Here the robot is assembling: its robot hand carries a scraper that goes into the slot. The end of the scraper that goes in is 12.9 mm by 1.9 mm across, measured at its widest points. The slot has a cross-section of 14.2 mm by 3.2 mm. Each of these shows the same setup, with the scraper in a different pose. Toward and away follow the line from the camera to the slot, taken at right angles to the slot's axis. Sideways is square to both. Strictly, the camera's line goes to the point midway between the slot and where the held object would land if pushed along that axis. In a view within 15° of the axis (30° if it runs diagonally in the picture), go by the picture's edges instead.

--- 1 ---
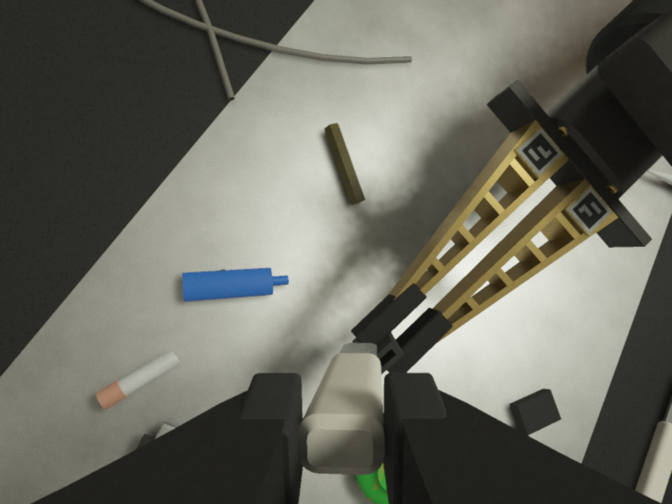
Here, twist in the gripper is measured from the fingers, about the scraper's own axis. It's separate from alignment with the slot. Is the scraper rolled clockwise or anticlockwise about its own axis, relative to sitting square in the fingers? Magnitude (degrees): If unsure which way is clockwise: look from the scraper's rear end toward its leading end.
0°
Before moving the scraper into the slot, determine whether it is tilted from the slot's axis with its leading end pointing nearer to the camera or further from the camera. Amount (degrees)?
8° further
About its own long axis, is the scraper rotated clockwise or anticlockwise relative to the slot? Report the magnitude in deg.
42° clockwise

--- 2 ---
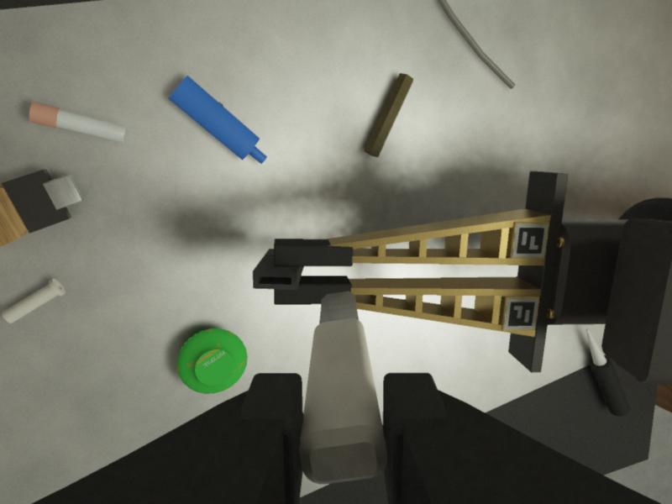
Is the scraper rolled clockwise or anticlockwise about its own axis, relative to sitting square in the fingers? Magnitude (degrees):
8° anticlockwise
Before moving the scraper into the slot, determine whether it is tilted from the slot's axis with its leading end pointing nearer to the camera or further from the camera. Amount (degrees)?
2° further
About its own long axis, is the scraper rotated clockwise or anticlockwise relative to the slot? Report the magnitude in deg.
10° anticlockwise

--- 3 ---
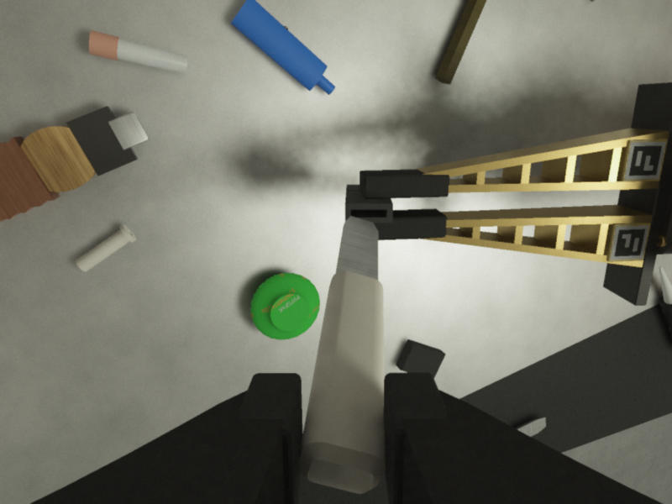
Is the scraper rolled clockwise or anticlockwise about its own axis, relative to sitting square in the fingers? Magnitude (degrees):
16° clockwise
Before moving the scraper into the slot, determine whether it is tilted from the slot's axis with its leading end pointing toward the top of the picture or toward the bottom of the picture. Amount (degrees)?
11° up
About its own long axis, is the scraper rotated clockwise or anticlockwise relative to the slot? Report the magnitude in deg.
17° clockwise

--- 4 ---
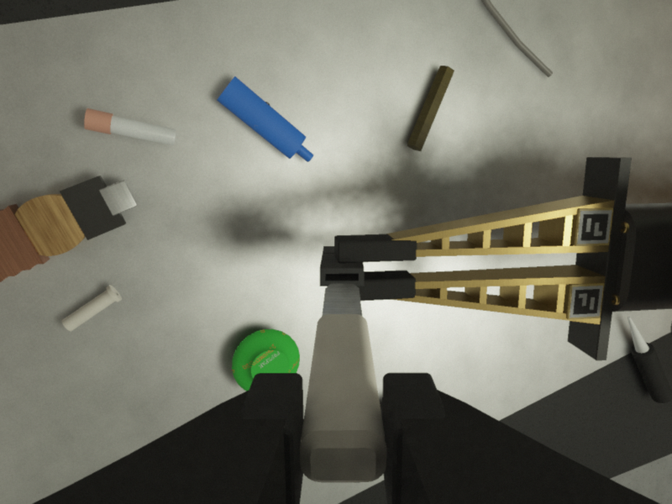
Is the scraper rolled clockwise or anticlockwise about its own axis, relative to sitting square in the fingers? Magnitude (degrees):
0°
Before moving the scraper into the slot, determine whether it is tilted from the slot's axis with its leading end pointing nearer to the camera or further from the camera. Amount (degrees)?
0°
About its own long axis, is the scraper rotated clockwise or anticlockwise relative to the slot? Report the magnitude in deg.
0°

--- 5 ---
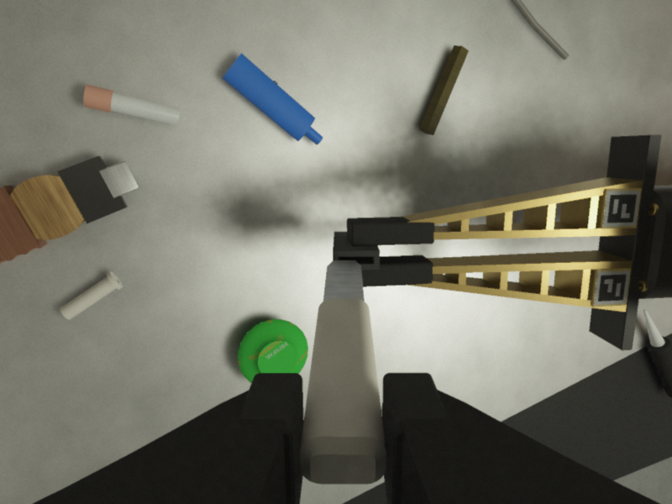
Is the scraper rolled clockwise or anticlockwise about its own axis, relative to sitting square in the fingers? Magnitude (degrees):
0°
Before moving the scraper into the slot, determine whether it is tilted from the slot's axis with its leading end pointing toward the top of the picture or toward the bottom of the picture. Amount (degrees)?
6° up
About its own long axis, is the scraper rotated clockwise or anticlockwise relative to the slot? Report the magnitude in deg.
0°

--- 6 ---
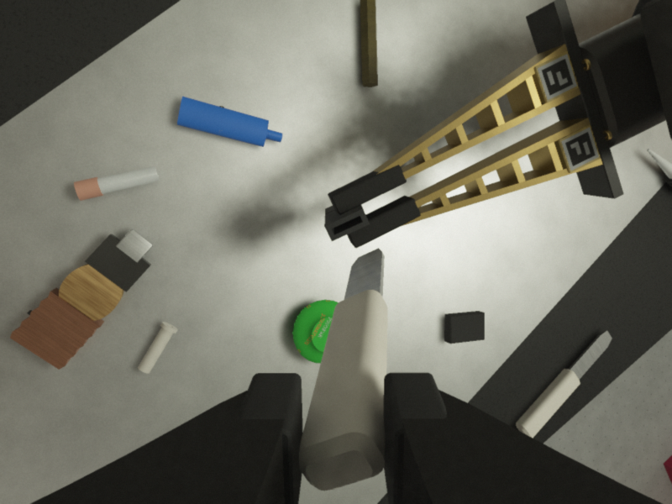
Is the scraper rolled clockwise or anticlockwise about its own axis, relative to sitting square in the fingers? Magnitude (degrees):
28° anticlockwise
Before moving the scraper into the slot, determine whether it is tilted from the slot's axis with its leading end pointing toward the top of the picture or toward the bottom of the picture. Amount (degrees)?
5° up
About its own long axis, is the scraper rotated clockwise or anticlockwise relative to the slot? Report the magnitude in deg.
3° anticlockwise

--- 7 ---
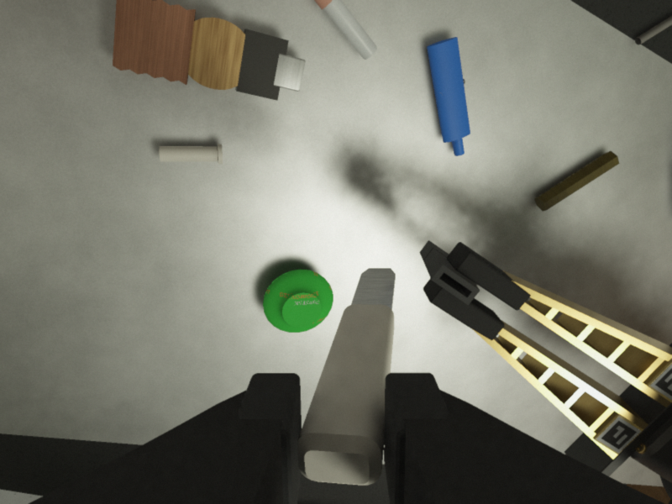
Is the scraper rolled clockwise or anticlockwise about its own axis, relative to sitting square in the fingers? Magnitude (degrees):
2° anticlockwise
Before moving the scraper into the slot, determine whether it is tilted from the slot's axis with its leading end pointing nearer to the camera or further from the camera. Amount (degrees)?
0°
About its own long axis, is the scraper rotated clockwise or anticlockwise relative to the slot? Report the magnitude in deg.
37° anticlockwise

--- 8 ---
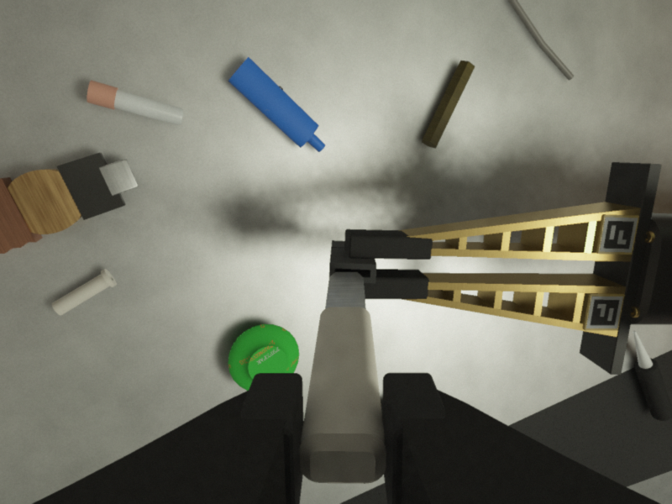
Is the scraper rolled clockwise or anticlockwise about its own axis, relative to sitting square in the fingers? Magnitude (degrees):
0°
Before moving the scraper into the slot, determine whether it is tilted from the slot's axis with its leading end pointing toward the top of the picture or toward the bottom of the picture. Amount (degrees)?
3° up
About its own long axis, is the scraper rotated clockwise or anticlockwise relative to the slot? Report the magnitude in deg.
3° anticlockwise
